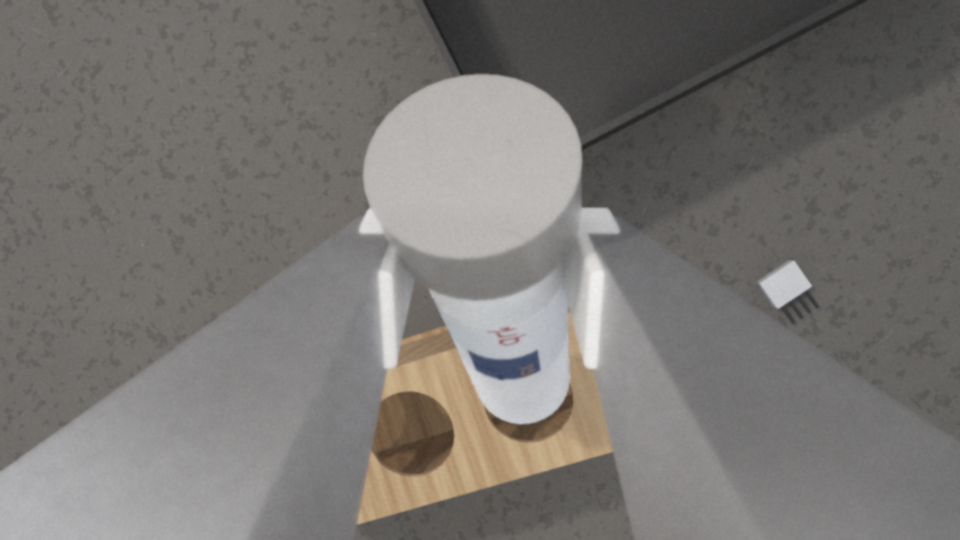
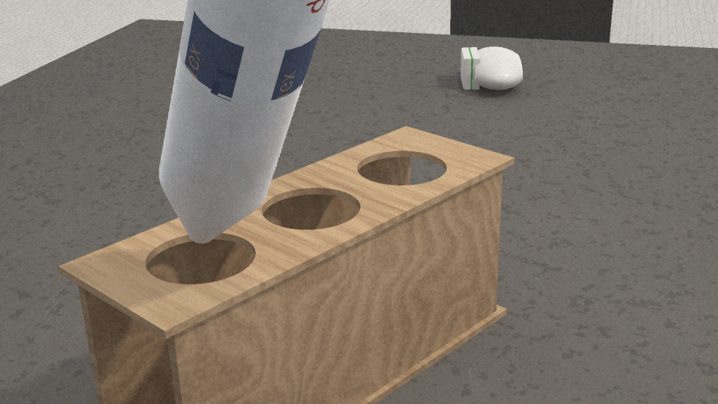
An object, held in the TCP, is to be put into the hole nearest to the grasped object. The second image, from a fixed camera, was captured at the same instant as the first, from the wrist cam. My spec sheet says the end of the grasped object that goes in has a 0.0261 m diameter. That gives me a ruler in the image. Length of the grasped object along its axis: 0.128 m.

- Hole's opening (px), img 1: [528, 399]
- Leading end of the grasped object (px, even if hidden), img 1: [527, 399]
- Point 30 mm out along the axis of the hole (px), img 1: [525, 430]
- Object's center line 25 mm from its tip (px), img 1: [521, 375]
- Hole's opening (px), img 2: [200, 257]
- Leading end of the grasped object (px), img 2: [200, 233]
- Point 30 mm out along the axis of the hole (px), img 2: [189, 150]
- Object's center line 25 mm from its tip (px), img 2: [215, 172]
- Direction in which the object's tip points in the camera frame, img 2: [-0.27, 0.60, 0.75]
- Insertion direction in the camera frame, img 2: [0.02, 0.91, 0.41]
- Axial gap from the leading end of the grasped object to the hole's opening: 8 mm
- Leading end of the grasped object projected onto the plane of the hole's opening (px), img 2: [203, 260]
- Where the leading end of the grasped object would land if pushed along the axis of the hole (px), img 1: [528, 392]
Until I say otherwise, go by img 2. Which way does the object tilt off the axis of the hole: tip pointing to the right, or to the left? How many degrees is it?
11° left
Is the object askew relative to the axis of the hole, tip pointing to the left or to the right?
Left
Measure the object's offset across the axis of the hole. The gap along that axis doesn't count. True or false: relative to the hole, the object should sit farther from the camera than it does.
True
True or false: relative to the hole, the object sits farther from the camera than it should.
False
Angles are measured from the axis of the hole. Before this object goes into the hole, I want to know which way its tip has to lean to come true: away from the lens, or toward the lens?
Toward the lens
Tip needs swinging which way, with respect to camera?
Toward the camera.
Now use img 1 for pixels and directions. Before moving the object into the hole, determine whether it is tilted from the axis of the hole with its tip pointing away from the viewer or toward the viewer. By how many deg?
31° away
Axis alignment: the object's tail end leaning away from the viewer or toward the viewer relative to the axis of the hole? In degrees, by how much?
31° toward
